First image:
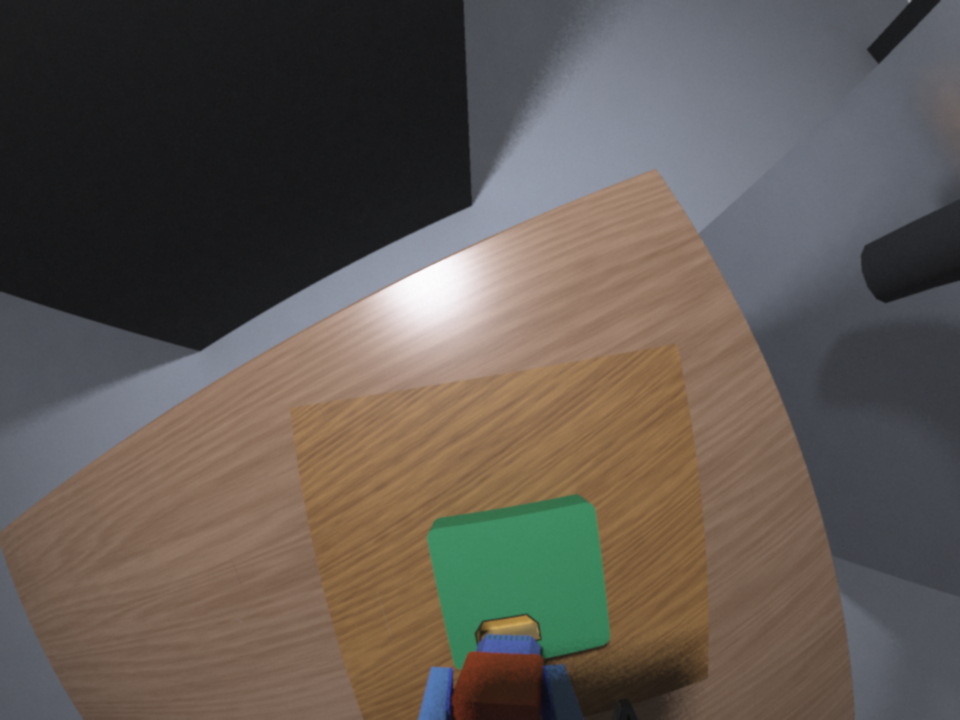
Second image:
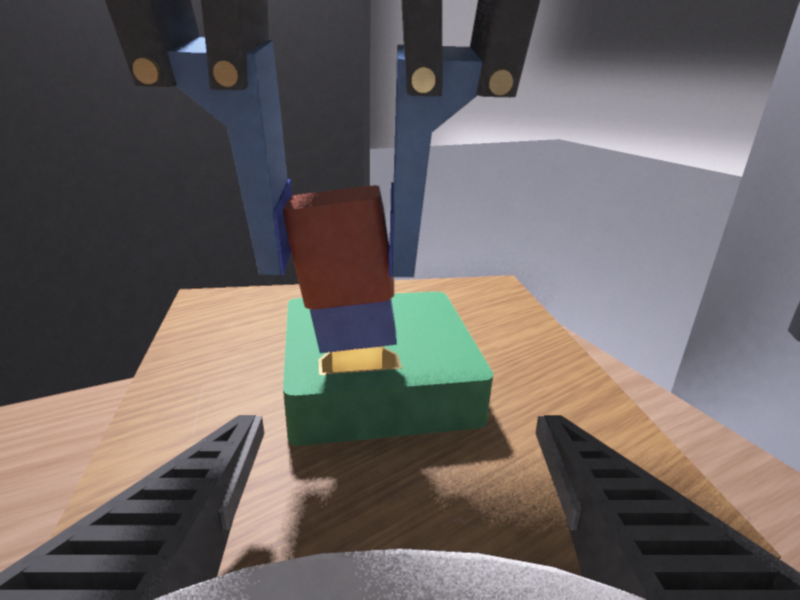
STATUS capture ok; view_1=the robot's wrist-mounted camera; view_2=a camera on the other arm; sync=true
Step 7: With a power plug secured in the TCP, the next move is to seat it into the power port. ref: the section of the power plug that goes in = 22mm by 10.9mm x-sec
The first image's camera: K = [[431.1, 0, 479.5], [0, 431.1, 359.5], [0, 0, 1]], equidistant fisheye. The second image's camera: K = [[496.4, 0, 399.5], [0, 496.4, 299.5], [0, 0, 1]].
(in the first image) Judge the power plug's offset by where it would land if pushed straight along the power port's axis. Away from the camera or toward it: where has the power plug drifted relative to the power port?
Away from it
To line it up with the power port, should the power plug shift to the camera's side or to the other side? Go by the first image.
the camera's side
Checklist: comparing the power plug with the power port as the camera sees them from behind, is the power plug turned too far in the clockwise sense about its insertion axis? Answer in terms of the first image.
Yes
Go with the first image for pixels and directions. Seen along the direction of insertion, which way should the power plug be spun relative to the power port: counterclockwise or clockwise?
It should be spun counterclockwise.
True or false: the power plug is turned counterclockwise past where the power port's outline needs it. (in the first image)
False
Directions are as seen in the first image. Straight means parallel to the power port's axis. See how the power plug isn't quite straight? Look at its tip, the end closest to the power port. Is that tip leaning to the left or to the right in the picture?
Right
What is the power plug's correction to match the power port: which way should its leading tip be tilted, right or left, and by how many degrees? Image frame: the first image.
Left, 9 degrees
